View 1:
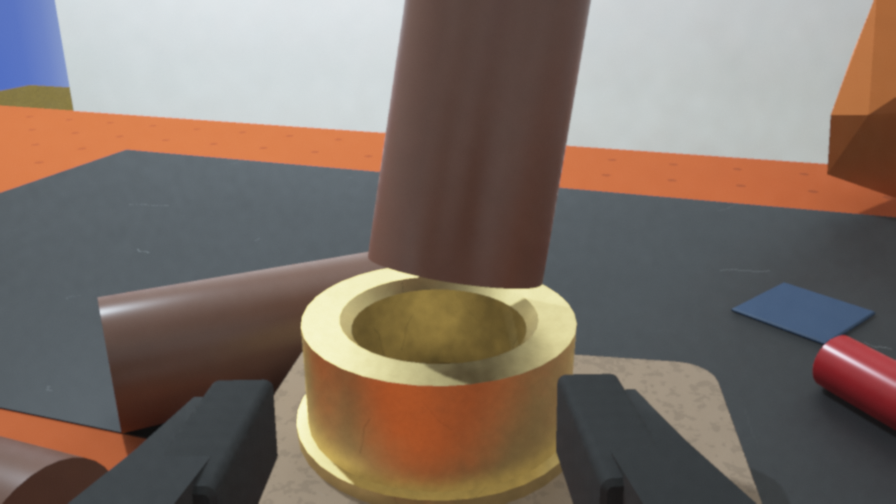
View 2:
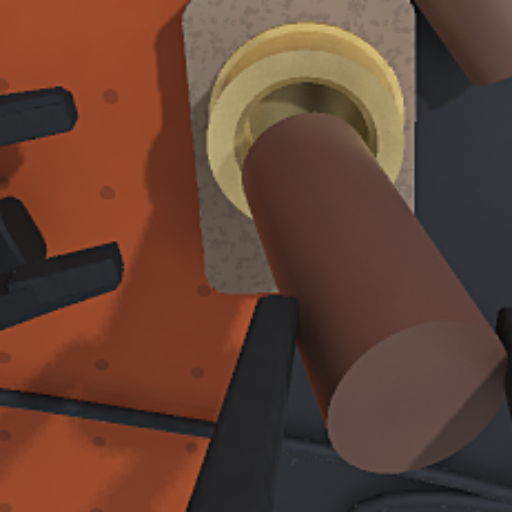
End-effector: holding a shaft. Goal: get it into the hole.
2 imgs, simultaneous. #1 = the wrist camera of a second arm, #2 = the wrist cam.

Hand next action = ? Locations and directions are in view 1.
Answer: Swing the shaft's rear end 9 deg left and 14 deg toward the camera, pivoting on its tip. Move the shaft 3 mm left. Then slide it straight in.
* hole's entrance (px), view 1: (439, 314)
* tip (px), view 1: (455, 269)
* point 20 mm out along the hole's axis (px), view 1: (439, 207)
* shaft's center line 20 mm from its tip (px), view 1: (473, 153)
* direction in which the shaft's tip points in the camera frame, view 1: [-0.15, 0.98, 0.12]
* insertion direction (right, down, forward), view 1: [0.00, 0.93, 0.36]
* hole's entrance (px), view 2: (306, 145)
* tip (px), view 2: (305, 171)
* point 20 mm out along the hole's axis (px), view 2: (304, 179)
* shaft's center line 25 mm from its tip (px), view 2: (335, 229)
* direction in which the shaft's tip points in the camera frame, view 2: [-0.31, -0.40, 0.86]
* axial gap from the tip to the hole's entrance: 9 mm
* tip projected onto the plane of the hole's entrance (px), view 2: (306, 156)
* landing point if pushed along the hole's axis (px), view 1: (454, 316)
